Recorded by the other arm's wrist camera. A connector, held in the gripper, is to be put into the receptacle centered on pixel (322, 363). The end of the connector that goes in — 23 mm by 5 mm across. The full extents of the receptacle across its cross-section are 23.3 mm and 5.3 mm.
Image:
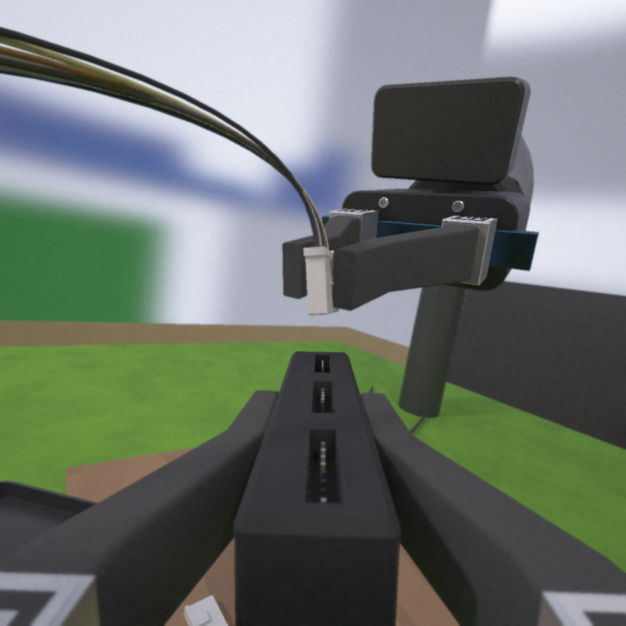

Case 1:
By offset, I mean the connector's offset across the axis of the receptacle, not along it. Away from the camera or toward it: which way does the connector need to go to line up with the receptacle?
away

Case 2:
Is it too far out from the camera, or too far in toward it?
Too far in toward the camera, 18.2 mm.

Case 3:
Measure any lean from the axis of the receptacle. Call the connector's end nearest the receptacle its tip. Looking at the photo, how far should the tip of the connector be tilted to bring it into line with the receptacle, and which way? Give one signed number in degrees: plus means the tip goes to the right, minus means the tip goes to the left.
-4°

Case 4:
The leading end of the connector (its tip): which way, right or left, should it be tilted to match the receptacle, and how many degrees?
Left, 4°

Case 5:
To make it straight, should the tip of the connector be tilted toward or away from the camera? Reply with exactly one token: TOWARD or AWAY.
AWAY
